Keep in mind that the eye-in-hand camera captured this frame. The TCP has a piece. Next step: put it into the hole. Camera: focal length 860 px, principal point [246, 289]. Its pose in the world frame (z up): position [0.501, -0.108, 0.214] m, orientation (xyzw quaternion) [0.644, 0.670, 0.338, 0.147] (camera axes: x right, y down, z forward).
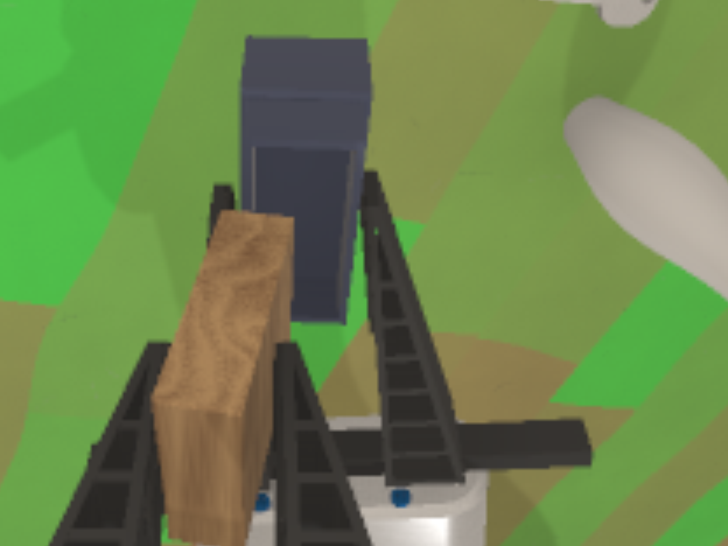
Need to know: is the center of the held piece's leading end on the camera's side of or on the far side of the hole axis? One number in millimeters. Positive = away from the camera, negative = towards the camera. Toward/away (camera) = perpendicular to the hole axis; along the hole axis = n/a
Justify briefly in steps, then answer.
Leading end at [258, 286], hole at [299, 239]
Gap along the axis ≈ 3.8 mm
Pushed straight in, it lands at [259, 273]
Its miss has a component of 35.4 px away from the camera
Scale that way ≈ 4.24 px/mm
Offset = 35.4 / 4.24 = 8.3 mm
So: 8.3

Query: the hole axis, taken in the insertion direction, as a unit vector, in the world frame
[-0.05, 0.29, -0.95]

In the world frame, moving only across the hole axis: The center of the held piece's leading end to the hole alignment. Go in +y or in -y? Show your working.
Move right ≈ 6.9 mm, along [-0.11, 0.95, 0.30]
Move away from the camera ≈ -8.3 mm, along [0.99, 0.12, -0.02]
y: 6.9 × 0.95 + -8.3 × 0.12 = 5.6 mm
So: +y

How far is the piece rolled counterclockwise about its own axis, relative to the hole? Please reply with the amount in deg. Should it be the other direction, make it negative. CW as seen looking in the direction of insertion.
1

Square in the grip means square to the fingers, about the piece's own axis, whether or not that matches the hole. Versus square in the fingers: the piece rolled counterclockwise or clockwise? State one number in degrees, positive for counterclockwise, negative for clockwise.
0

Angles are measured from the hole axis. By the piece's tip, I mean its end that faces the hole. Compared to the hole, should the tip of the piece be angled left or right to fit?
Left.

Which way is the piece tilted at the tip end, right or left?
Right

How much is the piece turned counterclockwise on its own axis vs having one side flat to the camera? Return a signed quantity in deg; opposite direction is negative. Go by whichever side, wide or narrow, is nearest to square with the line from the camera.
12

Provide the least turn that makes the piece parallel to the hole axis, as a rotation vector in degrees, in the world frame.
[-8, -1, 0]

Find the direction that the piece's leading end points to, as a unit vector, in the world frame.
[-0.06, 0.42, -0.90]

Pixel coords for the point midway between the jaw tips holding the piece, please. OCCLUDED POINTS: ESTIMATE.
[223, 368]

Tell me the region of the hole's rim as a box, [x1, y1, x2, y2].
[250, 146, 356, 318]

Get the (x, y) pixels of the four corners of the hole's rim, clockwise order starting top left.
[252, 146], [356, 150], [338, 318], [250, 315]

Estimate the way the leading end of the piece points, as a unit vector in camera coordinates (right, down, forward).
[0.20, -0.65, 0.73]

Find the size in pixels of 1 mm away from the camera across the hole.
4.4
